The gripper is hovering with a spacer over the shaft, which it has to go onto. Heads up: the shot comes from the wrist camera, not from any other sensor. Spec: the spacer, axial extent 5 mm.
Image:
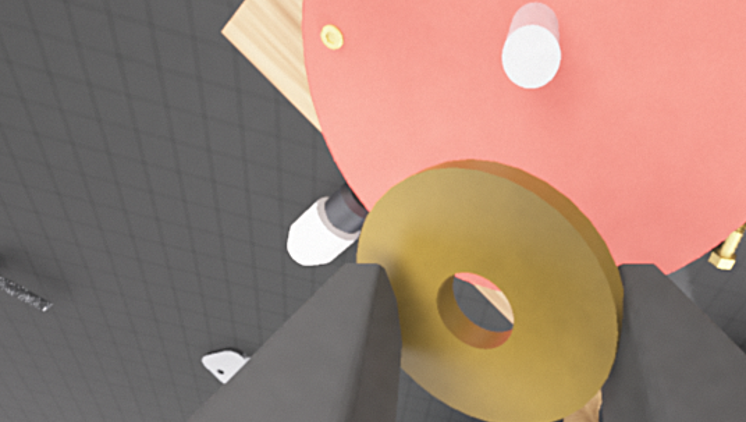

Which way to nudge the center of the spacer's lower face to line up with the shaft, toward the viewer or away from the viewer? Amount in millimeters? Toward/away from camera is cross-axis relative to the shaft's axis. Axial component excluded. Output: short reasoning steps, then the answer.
Leading end at (488, 296), shaft at (531, 57)
Gap along the axis ≈ 47.2 mm
Pushed straight on, it lands at (510, 156)
Its miss has a component of 100.4 px away from the viewer
Scale that way ≈ 5.07 px/mm
Offset = 100.4 / 5.07 = 19.8 mm
Answer: 19.8 mm toward
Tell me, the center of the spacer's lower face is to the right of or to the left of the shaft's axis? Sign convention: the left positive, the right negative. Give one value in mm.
1.1
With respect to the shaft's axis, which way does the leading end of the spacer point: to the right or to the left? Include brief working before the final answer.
Leading end at (488, 296)
10 mm back along its center line: (453, 333)
If it were straight, that would be at (481, 347)
The difference has a component of 28.9 px to the left
At about 7.98 px/mm, that's 28.9 / 7.98 = 3.6 mm
Its back end leans asin(3.6 / 10) = 21° that way, so its leading end points to the right
Answer: right
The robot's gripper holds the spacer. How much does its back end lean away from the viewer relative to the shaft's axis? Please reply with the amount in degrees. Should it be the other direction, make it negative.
-6
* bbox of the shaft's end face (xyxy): [502, 25, 559, 87]
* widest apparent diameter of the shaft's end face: 62 px
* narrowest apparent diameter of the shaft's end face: 57 px
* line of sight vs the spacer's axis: 39°
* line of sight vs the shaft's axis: 14°
